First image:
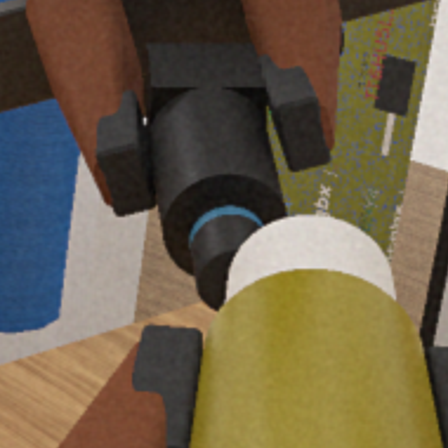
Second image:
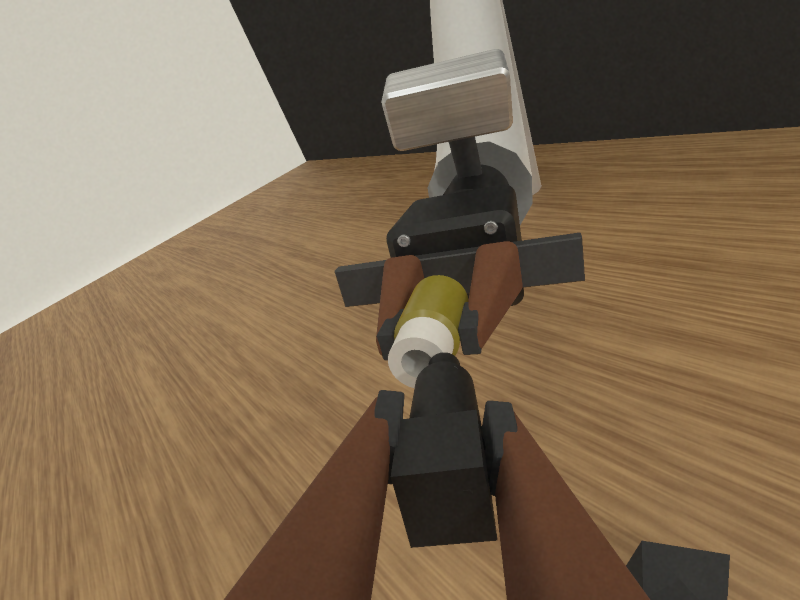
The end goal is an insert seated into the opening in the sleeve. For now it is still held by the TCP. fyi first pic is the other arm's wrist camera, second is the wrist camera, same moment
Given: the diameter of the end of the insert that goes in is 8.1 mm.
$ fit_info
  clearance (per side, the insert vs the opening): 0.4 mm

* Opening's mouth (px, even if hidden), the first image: [309, 288]
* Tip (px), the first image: [236, 283]
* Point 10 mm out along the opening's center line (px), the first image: [308, 240]
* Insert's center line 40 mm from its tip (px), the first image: [202, 114]
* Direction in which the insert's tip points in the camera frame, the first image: [0.07, 0.42, -0.90]
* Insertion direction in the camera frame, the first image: [-0.09, 0.37, -0.93]
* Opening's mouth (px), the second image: [417, 364]
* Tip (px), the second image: [444, 365]
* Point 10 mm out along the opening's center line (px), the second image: [409, 387]
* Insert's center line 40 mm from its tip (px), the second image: [445, 480]
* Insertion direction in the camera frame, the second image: [0.23, -0.43, 0.87]
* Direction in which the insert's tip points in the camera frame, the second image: [0.09, -0.36, 0.93]
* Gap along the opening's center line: 0.8 mm
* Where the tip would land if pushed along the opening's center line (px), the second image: [444, 363]
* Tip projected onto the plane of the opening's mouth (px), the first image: [236, 287]
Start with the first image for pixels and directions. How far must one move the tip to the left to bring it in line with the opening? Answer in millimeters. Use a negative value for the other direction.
-7.2
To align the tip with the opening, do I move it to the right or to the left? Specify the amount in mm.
Right, 7.2 mm
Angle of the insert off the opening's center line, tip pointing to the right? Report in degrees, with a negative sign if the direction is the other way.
9.3
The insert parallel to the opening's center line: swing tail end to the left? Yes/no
No
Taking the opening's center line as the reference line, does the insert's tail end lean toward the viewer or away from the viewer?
Toward
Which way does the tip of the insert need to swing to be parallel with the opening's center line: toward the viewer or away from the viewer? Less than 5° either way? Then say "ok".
ok
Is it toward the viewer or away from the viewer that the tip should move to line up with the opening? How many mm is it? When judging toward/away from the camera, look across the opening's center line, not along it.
Toward, 0.3 mm
